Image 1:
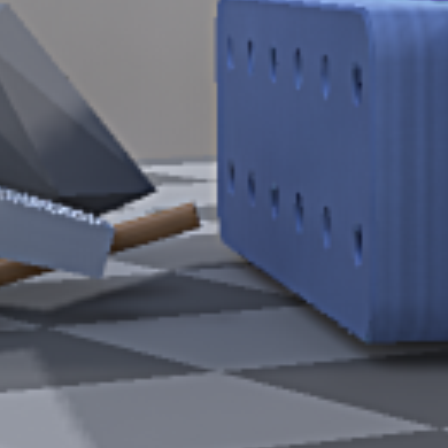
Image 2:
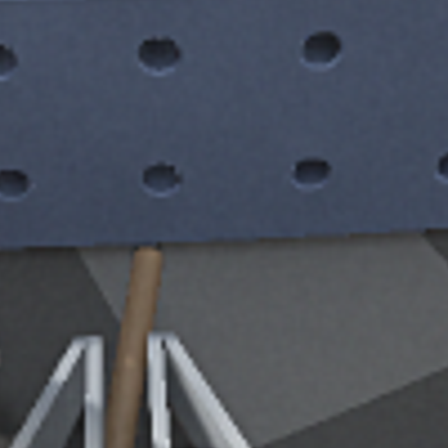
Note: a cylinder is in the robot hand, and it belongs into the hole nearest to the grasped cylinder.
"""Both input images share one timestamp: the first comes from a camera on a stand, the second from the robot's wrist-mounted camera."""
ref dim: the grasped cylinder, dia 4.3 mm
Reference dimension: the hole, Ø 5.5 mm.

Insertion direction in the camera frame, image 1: [1.00, -0.02, 0.09]
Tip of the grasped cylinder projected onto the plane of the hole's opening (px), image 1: [296, 212]
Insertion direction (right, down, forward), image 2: [-0.06, -0.59, 0.80]
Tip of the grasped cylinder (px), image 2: [149, 256]
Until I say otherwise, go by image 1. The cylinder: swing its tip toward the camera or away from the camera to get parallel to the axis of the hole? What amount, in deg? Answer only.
Away, 13 deg
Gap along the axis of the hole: 16 mm
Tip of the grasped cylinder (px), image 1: [197, 214]
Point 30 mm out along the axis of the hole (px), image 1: [109, 217]
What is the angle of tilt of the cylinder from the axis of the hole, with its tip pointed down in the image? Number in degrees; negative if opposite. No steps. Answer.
-15
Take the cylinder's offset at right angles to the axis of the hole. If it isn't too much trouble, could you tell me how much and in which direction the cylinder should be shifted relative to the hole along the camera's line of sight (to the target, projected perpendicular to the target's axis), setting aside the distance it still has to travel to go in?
2 mm toward the camera
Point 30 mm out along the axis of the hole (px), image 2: [171, 330]
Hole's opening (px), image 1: [298, 213]
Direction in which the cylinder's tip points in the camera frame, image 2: [0.13, -0.79, 0.60]
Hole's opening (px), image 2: [161, 180]
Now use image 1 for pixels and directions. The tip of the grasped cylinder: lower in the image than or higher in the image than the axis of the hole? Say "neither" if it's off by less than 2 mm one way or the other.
neither
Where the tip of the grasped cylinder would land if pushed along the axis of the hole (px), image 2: [145, 181]
